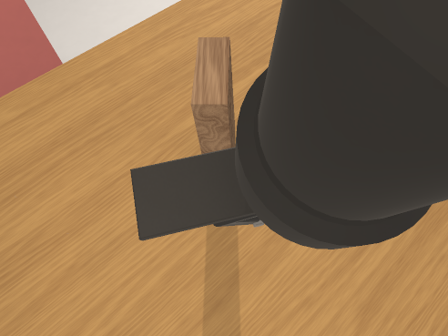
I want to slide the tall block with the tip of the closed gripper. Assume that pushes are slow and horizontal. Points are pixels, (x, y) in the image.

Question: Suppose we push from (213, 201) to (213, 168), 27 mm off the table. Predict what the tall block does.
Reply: It slides along with almost no turn.
